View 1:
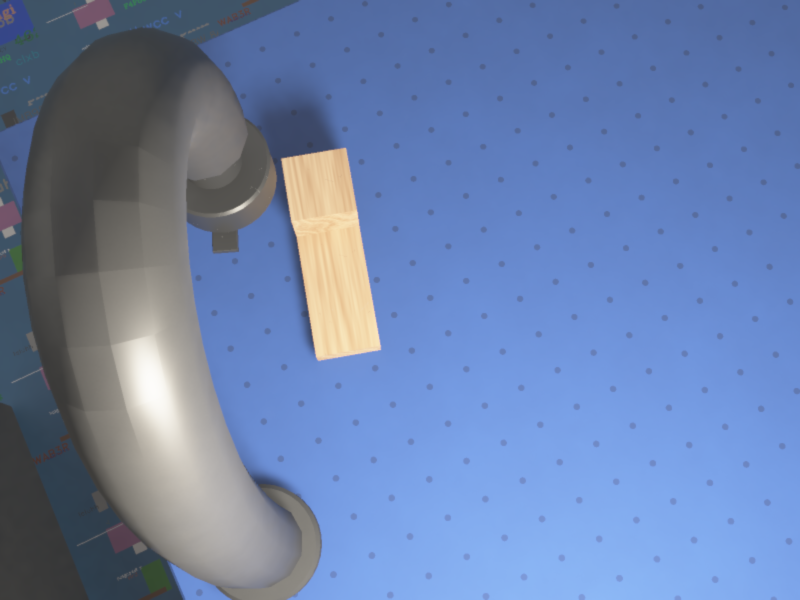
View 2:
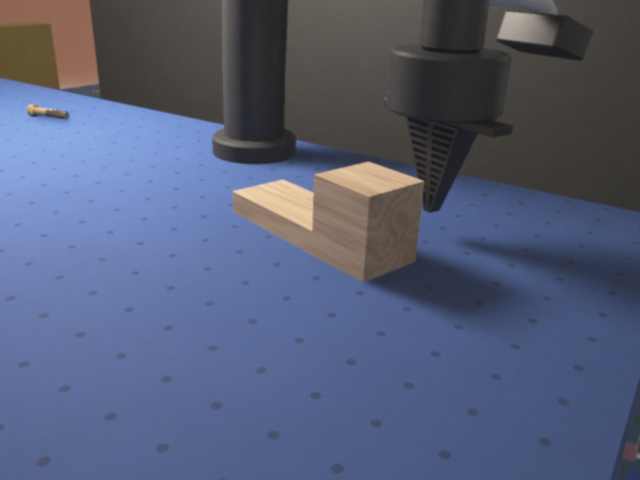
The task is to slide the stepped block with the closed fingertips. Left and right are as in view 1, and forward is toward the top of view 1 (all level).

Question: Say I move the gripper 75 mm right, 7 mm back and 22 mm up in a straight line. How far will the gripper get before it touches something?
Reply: About 39 mm
